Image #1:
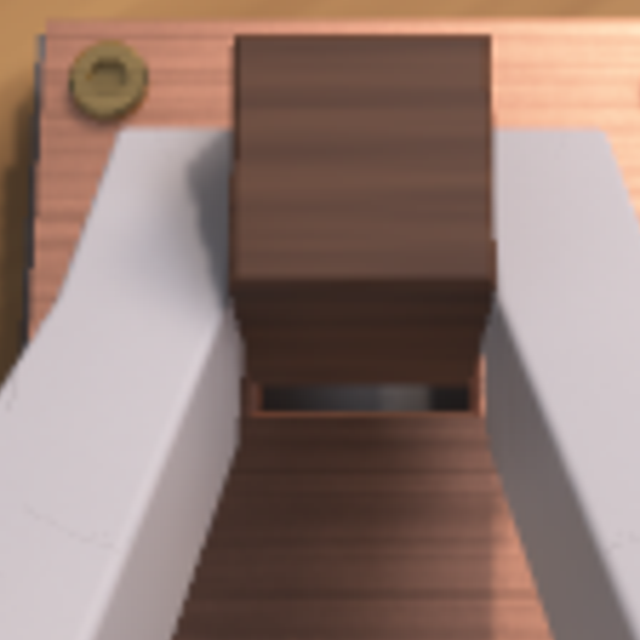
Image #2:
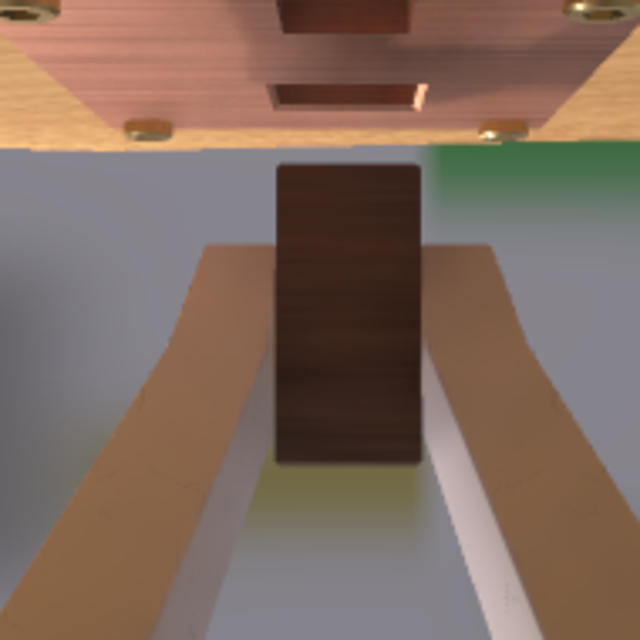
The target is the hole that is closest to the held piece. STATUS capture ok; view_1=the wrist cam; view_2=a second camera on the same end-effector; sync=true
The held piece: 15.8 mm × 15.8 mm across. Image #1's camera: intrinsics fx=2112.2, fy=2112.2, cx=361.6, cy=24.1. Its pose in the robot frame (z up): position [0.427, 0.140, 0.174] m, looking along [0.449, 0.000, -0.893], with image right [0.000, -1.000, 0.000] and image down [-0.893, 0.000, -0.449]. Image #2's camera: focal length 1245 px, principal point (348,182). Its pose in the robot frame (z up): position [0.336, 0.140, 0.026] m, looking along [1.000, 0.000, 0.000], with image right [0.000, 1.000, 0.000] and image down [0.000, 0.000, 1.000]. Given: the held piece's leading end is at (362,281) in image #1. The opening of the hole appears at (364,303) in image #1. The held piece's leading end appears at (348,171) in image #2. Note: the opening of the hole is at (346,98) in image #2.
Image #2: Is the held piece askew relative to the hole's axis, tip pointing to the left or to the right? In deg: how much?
0°
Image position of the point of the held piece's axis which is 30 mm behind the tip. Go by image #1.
(362,169)
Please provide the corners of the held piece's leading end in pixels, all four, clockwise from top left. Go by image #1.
(264,185), (459,185), (463,380), (261,380)
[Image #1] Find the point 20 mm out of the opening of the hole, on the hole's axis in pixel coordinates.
(365,240)
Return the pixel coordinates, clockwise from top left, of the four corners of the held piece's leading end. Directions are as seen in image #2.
(281,163), (415,163), (408,179), (287,179)
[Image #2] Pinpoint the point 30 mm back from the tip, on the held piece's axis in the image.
(348,434)
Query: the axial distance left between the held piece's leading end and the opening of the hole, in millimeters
9 mm
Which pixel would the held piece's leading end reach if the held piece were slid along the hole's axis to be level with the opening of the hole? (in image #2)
(348,98)
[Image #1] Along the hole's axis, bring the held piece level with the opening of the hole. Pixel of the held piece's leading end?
(362,306)
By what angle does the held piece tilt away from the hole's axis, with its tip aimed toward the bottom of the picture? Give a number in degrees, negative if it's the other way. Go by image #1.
0
